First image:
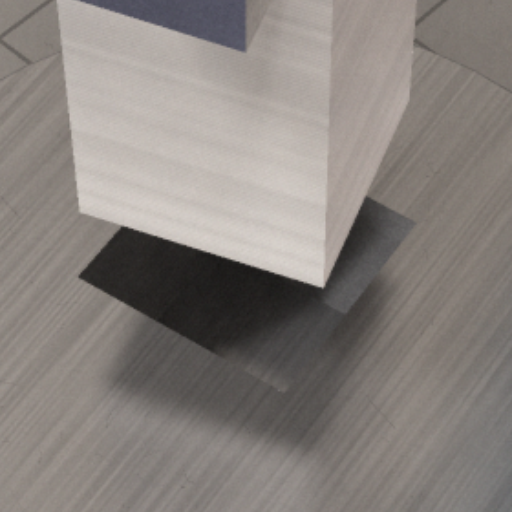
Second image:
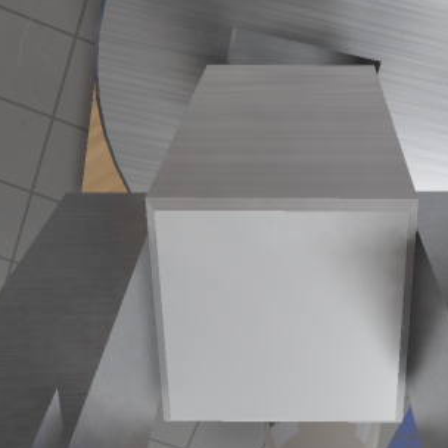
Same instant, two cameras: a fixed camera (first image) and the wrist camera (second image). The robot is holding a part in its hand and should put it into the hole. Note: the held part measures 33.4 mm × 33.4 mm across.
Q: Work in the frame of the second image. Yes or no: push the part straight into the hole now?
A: No. Twist the part 12.6 degrees clockwise, as seen from its rear end. Then push it straight in.
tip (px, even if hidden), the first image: [248, 160]
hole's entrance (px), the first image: [249, 249]
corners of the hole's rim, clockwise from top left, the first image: [217, 117], [416, 222], [284, 392], [77, 276]
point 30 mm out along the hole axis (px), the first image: [248, 114]
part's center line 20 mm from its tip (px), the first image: [247, 61]
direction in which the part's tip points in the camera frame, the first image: [-0.08, 0.58, 0.81]
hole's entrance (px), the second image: [291, 117]
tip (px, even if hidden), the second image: [290, 143]
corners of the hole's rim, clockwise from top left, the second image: [233, 27], [381, 61], [344, 199], [206, 170]
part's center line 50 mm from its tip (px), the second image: [286, 241]
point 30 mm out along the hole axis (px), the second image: [291, 157]
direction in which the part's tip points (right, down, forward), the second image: [0.00, -0.45, 0.89]
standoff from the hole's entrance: 20.2 mm
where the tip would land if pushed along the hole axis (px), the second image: [291, 117]
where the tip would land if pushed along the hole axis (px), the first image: [249, 248]
